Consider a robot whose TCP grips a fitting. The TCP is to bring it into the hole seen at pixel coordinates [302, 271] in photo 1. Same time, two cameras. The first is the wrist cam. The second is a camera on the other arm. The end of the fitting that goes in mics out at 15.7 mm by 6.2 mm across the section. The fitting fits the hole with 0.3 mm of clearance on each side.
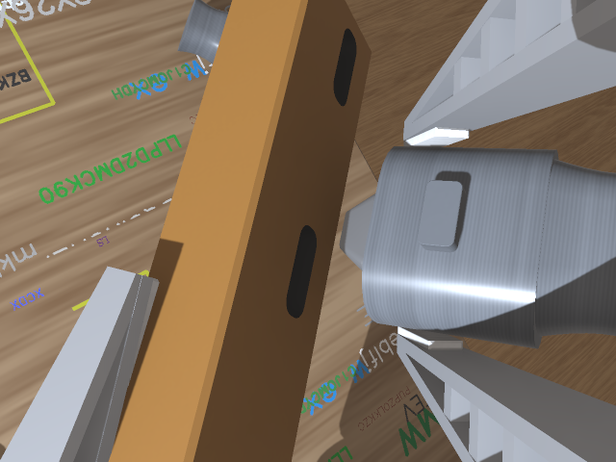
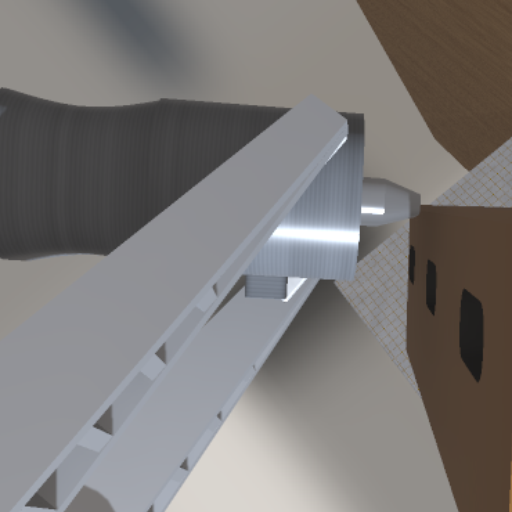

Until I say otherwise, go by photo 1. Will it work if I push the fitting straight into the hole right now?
No. Swing the fitting's back end 4° up in the image, pivoting on its tip. Turn it 5° clockwise, as seen from its back end. Move the fitting 8 mm down in the image and 15 mm closer to the camera. Then slide it straight in.
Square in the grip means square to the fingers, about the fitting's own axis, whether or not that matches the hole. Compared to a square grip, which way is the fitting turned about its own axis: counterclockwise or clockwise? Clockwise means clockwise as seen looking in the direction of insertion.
clockwise
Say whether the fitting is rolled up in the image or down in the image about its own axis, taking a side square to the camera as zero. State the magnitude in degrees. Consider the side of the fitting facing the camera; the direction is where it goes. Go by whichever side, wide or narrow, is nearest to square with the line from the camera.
up, 16°
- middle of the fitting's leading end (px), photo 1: (345, 230)
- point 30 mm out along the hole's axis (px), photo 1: (478, 280)
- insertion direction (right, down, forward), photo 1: [-0.89, -0.02, 0.46]
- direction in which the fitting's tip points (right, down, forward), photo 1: [-0.89, -0.08, 0.44]
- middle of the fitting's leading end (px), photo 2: (417, 205)
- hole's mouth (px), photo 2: (430, 286)
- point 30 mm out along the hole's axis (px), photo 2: (212, 281)
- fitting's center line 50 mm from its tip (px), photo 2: (74, 182)
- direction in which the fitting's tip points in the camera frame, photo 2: [0.99, 0.05, 0.10]
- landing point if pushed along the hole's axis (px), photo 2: (426, 206)
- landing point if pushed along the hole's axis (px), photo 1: (338, 230)
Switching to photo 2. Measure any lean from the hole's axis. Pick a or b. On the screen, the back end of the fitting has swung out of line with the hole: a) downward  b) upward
b
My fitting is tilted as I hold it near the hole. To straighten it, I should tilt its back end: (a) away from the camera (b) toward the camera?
a
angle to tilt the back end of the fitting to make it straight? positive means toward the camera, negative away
-3°
